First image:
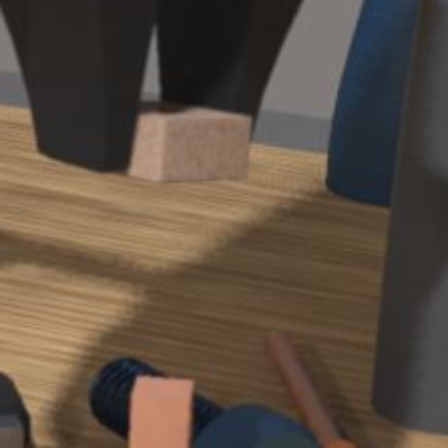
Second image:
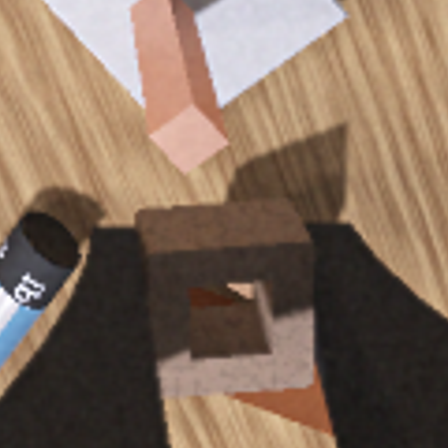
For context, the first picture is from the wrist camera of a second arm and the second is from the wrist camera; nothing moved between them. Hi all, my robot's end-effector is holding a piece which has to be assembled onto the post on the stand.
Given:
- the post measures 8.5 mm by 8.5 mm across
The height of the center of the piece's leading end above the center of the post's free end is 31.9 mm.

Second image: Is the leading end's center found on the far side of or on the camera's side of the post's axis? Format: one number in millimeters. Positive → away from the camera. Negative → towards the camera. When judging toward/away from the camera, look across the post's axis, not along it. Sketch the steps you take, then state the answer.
The second image: leading end at (213, 272), post at (189, 139)
The first image: leading end at (155, 171), post at (163, 387)
Let g be the gap along the axis, d the offset away from the second image's camera, and s the offset to the right in the second image
s ≈ -0.5 mm
In the second image it looks 15.3 mm out along the axis: 0.56 g + 0.83 d = 15.3
In the first image it looks 30.4 mm out along the axis: 0.94 g - 0.18 d + 0.29 s = 30.4
Solving: g = 31.9 mm, d = -3.1 mm
Answer: -3.1
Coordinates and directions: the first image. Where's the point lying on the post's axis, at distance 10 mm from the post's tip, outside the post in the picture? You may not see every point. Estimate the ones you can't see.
(166, 323)
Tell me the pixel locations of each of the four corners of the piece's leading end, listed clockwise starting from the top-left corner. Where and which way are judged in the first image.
(60, 163), (152, 159), (249, 179), (157, 184)
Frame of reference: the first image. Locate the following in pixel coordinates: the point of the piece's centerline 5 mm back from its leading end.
(157, 135)
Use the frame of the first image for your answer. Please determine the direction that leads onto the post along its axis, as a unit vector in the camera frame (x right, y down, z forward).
[-0.07, 0.90, 0.43]
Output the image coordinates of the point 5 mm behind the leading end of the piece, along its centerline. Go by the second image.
(223, 300)
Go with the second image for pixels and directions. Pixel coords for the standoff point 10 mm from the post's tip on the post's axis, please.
(197, 180)
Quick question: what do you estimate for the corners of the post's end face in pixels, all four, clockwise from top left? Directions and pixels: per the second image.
(148, 136), (193, 103), (229, 142), (184, 174)
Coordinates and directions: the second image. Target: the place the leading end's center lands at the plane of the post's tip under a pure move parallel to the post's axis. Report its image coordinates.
(182, 123)
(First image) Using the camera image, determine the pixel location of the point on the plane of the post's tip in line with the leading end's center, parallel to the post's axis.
(145, 384)
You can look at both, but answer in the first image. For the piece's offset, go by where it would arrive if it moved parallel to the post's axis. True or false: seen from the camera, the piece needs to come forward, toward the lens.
True
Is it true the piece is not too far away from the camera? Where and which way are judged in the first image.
No
